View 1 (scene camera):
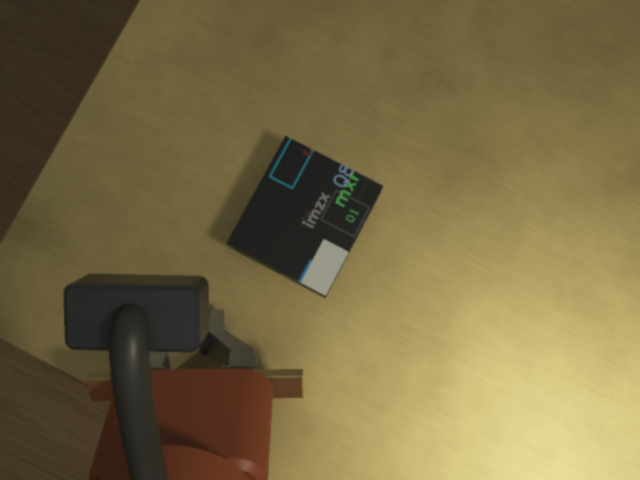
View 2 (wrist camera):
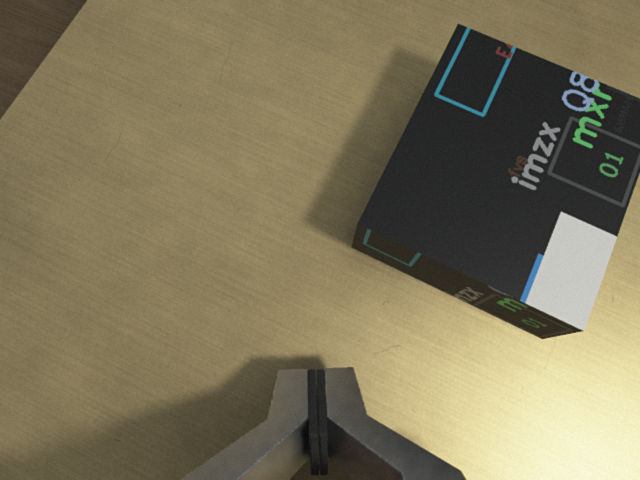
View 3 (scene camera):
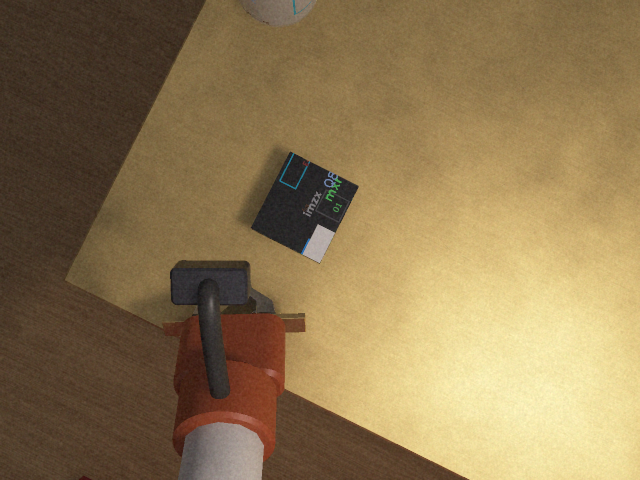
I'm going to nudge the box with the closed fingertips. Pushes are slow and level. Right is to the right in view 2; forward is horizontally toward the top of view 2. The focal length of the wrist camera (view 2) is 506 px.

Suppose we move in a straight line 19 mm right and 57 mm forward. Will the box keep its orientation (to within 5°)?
No.

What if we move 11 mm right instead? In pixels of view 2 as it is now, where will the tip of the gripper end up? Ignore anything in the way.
(355, 388)
